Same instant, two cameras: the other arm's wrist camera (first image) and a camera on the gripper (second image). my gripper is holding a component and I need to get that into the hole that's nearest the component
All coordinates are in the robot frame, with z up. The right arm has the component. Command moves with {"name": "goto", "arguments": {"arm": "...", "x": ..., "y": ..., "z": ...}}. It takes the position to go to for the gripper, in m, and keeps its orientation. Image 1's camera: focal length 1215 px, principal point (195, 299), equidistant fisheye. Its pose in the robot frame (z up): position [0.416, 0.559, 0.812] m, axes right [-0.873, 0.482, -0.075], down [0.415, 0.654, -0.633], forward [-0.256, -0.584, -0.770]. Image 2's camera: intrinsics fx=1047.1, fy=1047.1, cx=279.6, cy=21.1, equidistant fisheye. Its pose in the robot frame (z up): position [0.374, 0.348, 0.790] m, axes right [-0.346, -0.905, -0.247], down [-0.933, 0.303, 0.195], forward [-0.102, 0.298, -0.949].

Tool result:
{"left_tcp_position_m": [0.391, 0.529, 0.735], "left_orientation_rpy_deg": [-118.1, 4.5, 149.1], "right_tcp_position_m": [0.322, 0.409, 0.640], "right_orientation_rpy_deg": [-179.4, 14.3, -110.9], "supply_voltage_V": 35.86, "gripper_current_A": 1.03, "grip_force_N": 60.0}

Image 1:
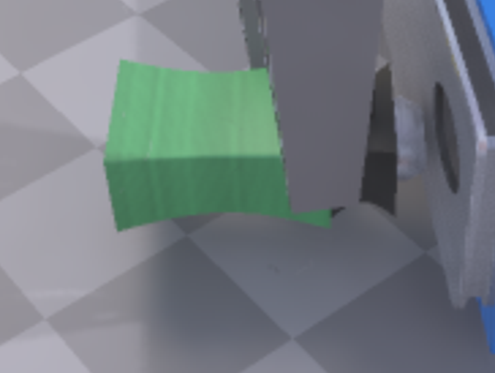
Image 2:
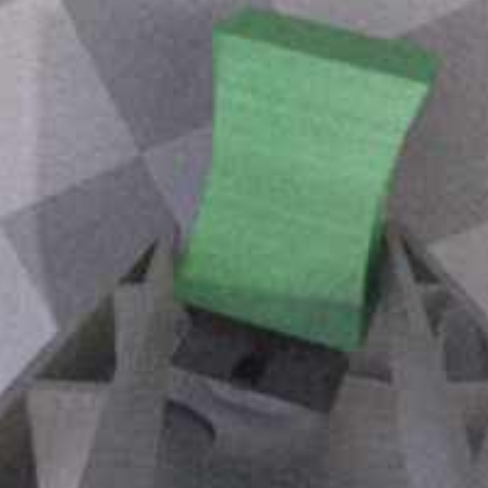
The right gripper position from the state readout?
[0.322, 0.409, 0.640]
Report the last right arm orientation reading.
[-179.4, 14.3, -110.9]
